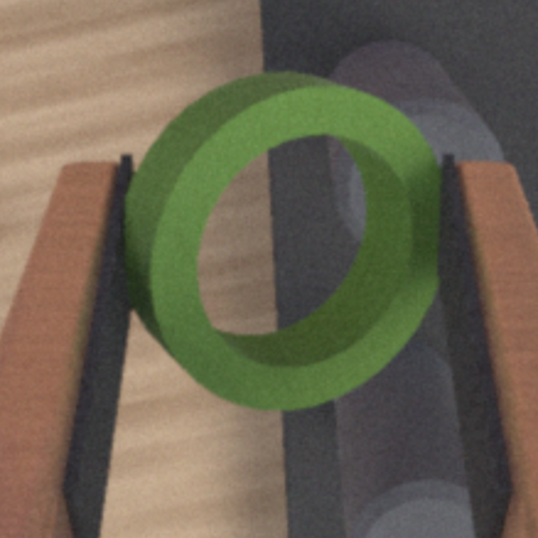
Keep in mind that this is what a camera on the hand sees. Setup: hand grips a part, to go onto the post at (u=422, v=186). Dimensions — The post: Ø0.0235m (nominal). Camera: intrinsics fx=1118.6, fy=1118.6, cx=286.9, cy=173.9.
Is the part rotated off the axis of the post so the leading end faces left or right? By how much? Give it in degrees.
27 degrees left
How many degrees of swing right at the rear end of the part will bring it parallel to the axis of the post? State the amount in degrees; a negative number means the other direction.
-27
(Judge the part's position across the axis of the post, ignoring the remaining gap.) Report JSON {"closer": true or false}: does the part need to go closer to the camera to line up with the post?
{"closer": false}
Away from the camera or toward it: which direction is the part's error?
Toward the camera.
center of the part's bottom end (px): x=268, y=227
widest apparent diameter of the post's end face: 147 px
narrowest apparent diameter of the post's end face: 139 px
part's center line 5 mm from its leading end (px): x=289, y=240
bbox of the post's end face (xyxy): [349, 115, 494, 255]
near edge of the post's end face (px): x=409, y=116
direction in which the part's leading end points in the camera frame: [-0.46, -0.24, 0.86]
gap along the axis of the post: 29.6 mm
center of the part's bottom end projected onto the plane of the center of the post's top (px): x=272, y=158
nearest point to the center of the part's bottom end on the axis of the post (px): x=453, y=262
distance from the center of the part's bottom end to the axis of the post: 20.5 mm
